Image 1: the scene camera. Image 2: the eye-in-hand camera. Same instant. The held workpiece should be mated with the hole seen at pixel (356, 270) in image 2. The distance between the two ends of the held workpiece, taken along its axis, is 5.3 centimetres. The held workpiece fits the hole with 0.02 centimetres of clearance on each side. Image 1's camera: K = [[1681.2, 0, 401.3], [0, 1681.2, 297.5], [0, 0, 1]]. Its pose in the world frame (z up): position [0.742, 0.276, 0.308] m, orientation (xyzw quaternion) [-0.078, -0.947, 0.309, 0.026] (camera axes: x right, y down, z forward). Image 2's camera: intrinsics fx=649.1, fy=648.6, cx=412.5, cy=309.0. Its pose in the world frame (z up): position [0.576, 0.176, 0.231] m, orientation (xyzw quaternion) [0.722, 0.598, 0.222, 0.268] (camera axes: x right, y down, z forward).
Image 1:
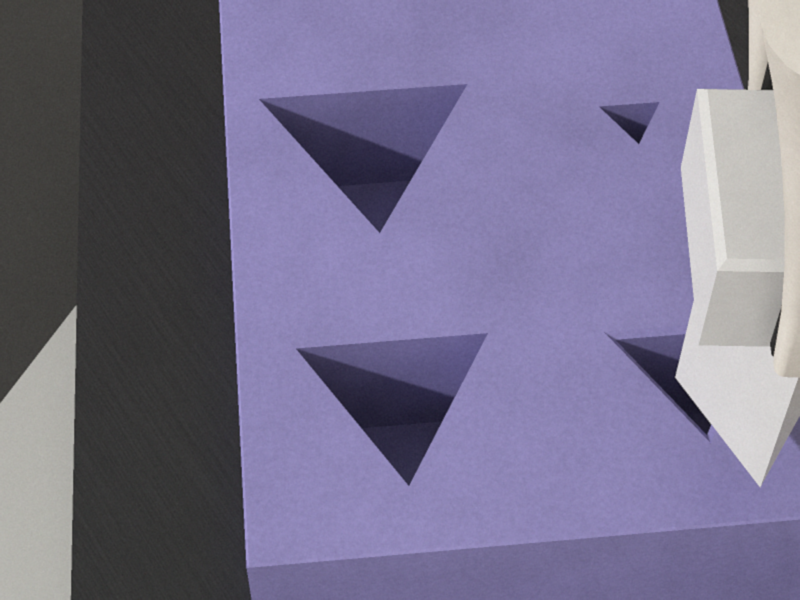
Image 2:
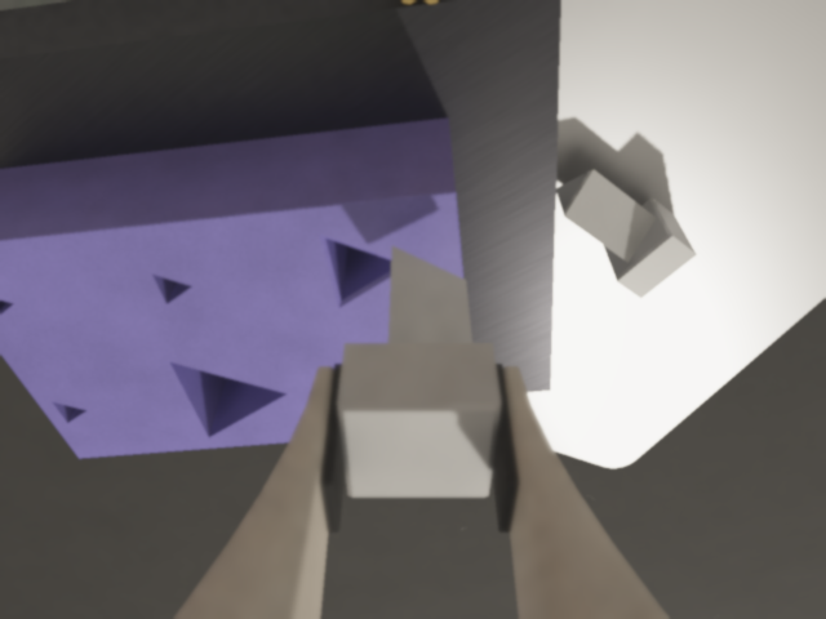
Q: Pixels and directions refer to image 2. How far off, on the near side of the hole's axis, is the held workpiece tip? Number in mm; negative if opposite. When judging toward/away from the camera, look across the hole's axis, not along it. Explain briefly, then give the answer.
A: Image 2: tip at [417, 277], hole at [356, 270]
Image 1: tip at [750, 416], hole at [691, 363]
Let g be the gap along the axis, d the offset away from image 2's camera, and s the offset to the right in image 2
s ≈ 15.5 mm
In image 2 it looks 0.1 mm out along the axis: 0.61 g + 0.79 d - 0.06 s = 0.1
In image 1 it looks 9.8 mm across the axis (right is positive): -0.98 d + 0.21 s = 9.8
Solving: g = 10.3 mm, d = -6.7 mm
Final answer: 6.7
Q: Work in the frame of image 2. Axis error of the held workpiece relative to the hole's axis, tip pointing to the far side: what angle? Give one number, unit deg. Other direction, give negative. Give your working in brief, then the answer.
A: If it were straight, the held workpiece would be seen about 38° from end-on
It's seen about 38° from end-on
Its rear end leans 38 - 38 = 0°
Final answer: 0
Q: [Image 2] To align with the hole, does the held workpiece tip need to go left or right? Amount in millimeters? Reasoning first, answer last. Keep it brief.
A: Tip at [417, 277], hole at [356, 270]
Gap along the axis ≈ 10.3 mm
Pushed straight in, it lands at [417, 253]
Its miss has a component of 60.0 px right
Scale that way ≈ 3.86 px/mm
Offset = 60.0 / 3.86 = 15.5 mm
Final answer: Left, 15.5 mm
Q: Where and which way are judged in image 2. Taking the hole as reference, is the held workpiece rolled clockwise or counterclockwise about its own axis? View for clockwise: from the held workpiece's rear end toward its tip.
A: Clockwise
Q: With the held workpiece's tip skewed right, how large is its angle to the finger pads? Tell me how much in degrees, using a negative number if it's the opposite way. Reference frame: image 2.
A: 0
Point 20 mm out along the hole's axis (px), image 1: [711, 284]
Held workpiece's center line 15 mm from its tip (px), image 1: [769, 357]
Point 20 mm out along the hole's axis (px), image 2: [350, 321]
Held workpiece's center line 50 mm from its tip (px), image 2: [418, 443]
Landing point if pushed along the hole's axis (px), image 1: [738, 454]
